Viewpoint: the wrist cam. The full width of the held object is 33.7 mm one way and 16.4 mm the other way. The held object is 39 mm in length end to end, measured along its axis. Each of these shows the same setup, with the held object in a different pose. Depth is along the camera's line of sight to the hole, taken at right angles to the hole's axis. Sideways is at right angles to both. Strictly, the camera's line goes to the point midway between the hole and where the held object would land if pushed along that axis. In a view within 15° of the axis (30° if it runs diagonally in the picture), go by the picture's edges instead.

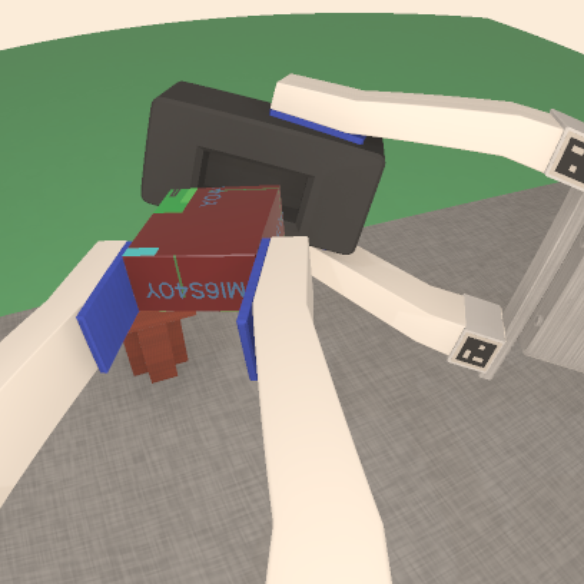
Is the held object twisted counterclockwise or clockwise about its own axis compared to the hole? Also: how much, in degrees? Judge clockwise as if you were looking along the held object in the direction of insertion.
Counterclockwise, 18 deg

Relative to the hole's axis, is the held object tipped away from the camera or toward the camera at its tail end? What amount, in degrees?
Toward, 1 deg

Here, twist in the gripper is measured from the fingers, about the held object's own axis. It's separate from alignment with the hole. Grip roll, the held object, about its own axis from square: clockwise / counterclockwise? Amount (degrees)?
0 deg
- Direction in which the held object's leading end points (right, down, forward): [0.00, -0.51, 0.86]

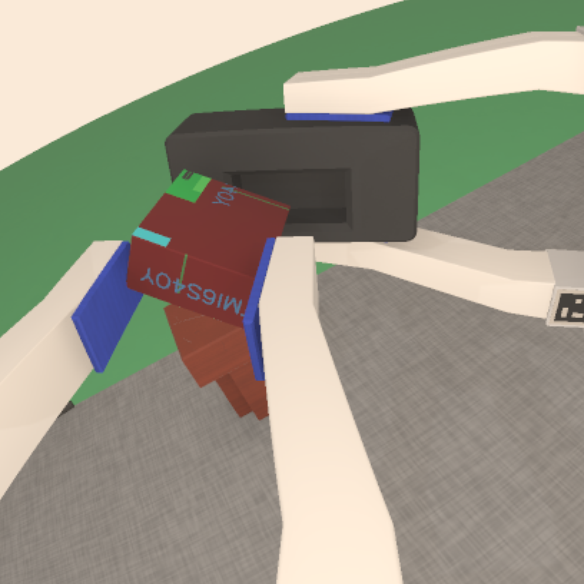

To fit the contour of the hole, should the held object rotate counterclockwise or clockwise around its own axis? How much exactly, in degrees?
Counterclockwise, 22 deg

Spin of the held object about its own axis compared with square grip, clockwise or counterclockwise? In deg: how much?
Clockwise, 22 deg
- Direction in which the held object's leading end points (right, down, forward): [0.03, -0.53, 0.85]

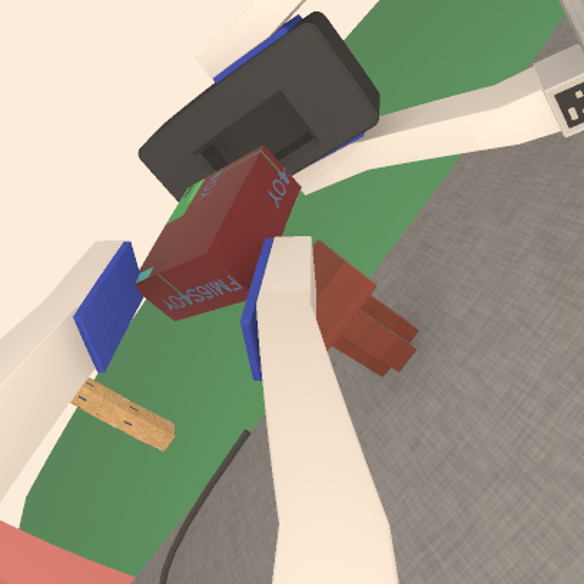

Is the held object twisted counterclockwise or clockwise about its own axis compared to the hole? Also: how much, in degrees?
0 deg

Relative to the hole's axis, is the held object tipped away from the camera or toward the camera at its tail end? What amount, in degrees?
Away, 15 deg

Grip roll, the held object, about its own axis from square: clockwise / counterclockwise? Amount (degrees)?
Counterclockwise, 34 deg
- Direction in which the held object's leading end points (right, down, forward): [0.19, -0.73, 0.65]

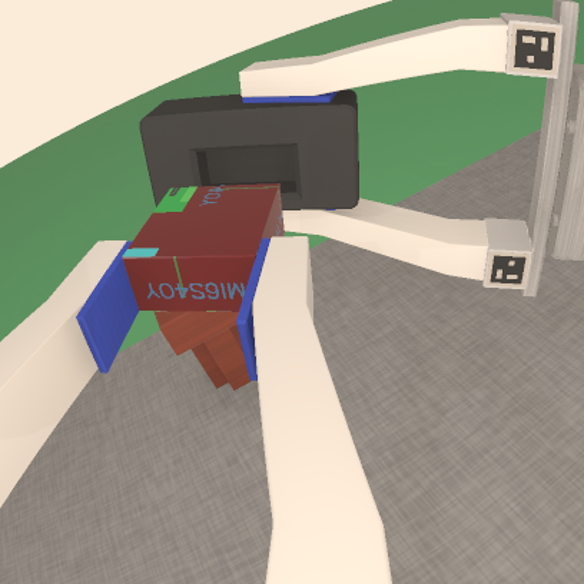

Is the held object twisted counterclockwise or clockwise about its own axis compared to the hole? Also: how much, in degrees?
0 deg

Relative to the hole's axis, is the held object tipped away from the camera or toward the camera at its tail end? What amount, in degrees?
0 deg

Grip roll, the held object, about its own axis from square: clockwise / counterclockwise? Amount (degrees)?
0 deg
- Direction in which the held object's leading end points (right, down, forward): [0.00, -0.53, 0.85]

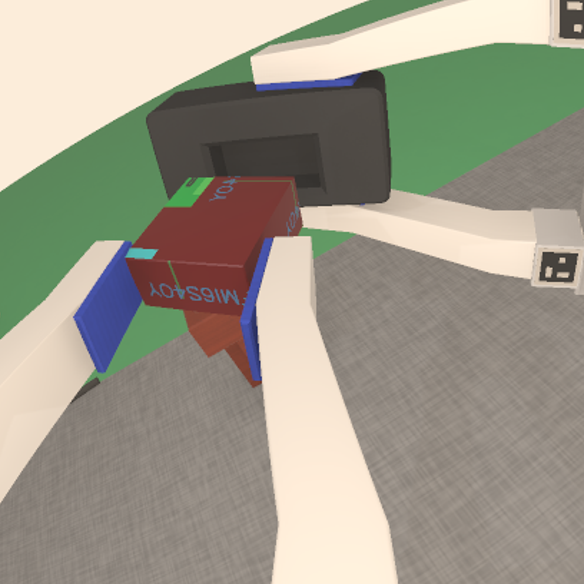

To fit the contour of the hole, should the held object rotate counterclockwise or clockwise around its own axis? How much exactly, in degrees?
Counterclockwise, 1 deg

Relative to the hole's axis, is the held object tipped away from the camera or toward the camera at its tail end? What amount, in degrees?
Away, 7 deg

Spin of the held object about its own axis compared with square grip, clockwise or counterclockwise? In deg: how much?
Counterclockwise, 4 deg
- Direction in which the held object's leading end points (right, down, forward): [0.19, -0.61, 0.77]

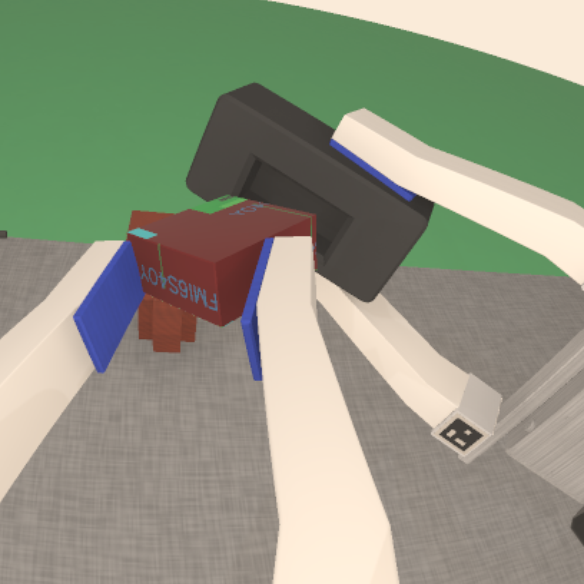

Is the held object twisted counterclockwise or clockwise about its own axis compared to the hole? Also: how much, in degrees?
Counterclockwise, 30 deg

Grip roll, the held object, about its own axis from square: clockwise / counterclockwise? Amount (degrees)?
Clockwise, 3 deg
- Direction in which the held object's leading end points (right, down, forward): [0.50, -0.32, 0.80]

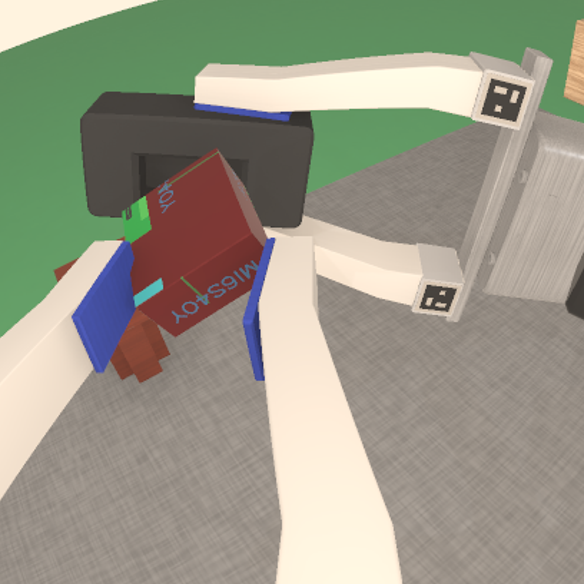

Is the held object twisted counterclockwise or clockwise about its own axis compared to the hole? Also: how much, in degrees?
Counterclockwise, 34 deg

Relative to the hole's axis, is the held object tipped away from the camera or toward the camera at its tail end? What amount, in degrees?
Away, 1 deg

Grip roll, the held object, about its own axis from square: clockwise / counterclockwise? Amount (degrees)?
Counterclockwise, 19 deg
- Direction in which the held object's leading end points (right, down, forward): [-0.42, -0.64, 0.64]
